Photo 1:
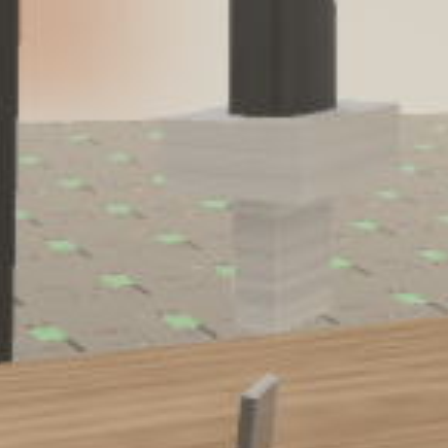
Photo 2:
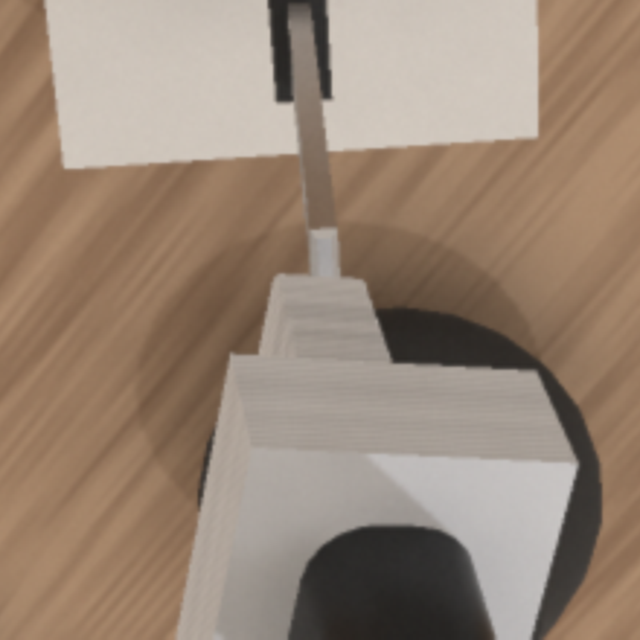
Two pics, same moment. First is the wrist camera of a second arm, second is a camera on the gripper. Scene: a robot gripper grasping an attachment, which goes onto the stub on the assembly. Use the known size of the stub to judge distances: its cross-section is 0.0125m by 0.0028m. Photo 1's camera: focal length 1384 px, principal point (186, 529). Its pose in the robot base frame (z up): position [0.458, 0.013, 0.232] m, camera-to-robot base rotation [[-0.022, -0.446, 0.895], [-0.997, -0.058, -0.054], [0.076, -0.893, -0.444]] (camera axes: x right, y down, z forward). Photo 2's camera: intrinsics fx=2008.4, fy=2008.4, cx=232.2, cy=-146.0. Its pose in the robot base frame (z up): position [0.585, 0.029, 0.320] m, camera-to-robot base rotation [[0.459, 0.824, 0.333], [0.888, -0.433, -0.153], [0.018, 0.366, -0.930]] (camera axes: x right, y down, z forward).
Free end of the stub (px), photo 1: (260, 383)
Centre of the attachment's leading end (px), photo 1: (283, 320)
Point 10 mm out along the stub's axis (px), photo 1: (266, 330)
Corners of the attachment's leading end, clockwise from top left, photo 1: (233, 329), (289, 306), (331, 312), (276, 336)
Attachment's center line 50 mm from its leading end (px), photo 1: (283, 18)
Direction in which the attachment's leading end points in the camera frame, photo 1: [0.03, 0.92, 0.39]
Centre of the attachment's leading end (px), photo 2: (302, 356)
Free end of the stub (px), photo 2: (326, 285)
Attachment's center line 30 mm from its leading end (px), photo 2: (363, 575)
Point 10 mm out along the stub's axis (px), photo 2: (333, 343)
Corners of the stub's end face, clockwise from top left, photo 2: (317, 239), (331, 238), (336, 330), (322, 331)
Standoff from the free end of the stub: 12.5 mm
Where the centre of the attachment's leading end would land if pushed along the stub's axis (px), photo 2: (296, 283)
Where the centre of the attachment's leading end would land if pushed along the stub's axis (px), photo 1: (275, 387)

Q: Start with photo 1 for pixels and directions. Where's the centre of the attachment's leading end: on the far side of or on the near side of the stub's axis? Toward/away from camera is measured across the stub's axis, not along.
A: Near side

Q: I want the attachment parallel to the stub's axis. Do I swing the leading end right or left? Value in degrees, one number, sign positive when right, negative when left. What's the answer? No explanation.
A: -6

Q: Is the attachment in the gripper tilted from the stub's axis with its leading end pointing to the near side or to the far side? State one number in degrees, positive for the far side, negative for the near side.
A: -3

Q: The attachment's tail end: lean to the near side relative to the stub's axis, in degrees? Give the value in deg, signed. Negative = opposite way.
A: -3

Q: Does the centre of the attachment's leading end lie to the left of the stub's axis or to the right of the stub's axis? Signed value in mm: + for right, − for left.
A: 2.8

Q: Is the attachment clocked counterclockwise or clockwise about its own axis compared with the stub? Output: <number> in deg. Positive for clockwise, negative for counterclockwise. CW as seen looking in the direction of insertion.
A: 13

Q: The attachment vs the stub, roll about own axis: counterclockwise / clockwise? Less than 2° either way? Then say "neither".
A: Clockwise
